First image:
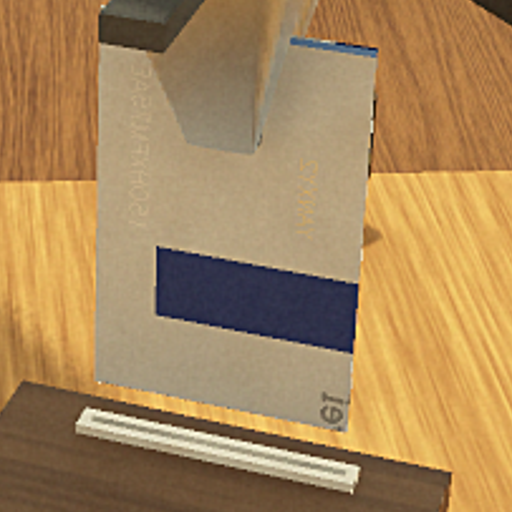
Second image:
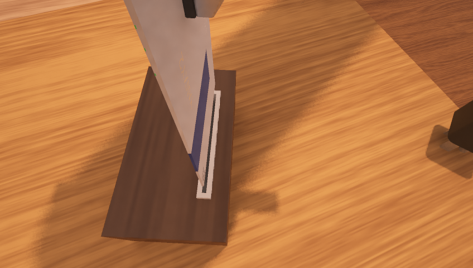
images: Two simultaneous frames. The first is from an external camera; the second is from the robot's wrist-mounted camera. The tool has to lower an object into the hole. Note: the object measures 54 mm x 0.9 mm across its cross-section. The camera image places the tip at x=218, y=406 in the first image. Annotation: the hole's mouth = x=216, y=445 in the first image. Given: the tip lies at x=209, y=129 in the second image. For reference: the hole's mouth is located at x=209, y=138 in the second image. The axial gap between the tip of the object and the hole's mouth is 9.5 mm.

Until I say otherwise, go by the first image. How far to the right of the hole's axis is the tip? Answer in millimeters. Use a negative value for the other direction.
0.1
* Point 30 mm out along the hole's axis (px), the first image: x=222, y=322
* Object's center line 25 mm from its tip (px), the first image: x=223, y=302
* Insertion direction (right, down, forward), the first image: [-0.03, 0.90, 0.44]
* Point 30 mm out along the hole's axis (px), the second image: x=203, y=104
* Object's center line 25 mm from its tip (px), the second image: x=203, y=97
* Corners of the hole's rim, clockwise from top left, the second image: x=212, y=94, x=216, y=94, x=206, y=192, x=201, y=192
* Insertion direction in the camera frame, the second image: [-0.02, 0.45, 0.89]
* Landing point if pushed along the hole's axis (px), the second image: x=210, y=138
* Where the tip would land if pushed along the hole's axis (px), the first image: x=216, y=444
